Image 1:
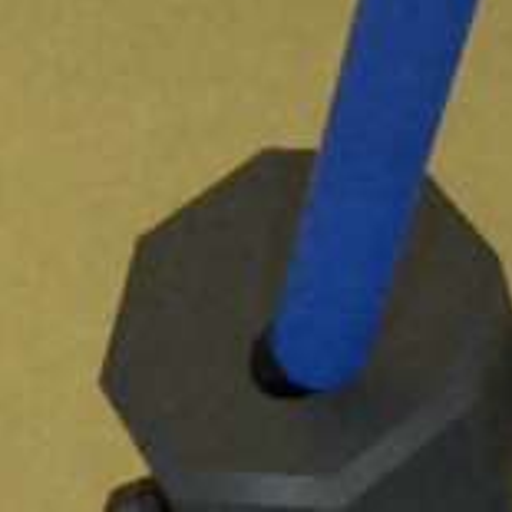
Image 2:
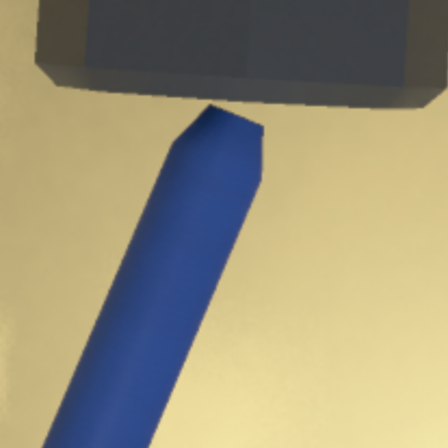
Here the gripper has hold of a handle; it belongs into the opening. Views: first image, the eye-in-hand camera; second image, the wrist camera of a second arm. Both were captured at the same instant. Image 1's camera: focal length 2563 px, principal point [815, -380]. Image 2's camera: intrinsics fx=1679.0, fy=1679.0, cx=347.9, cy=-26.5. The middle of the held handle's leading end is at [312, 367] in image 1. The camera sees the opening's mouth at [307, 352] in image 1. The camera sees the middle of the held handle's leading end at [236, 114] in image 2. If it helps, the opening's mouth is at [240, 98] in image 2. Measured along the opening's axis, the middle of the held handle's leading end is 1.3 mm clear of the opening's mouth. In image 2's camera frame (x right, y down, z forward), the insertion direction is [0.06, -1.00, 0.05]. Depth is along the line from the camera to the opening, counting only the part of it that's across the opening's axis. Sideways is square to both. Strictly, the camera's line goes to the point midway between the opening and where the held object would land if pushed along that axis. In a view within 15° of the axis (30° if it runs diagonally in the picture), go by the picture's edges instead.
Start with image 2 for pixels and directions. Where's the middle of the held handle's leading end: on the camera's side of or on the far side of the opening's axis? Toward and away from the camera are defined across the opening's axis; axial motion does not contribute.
camera's side
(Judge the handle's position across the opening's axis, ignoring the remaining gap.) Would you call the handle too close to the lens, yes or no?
Yes
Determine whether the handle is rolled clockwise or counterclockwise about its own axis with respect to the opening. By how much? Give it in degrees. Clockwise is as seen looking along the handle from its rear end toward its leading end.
clockwise, 32.8 deg
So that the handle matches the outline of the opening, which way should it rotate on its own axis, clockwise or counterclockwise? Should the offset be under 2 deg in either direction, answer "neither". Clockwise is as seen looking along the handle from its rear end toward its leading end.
counterclockwise
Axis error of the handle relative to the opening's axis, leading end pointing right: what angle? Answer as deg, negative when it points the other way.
19.3
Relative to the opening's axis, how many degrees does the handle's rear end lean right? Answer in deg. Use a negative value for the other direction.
-19.3
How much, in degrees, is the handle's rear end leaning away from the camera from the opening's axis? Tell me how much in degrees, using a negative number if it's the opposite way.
-0.9
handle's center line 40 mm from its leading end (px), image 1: [392, 88]
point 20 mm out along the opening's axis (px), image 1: [257, 239]
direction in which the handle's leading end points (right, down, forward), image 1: [-0.27, 0.70, 0.66]
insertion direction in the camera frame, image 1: [0.04, 0.65, 0.76]
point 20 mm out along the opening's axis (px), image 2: [224, 346]
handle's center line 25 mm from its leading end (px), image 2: [112, 408]
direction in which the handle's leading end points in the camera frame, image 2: [0.39, -0.92, 0.08]
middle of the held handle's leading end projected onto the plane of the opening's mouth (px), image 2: [237, 99]
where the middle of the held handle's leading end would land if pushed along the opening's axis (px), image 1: [315, 374]
